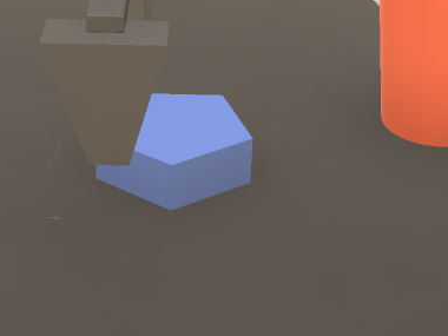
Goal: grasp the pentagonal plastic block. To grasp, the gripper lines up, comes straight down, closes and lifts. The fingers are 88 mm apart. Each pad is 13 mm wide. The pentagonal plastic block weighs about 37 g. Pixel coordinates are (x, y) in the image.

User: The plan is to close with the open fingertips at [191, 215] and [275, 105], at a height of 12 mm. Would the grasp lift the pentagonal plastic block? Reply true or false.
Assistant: false
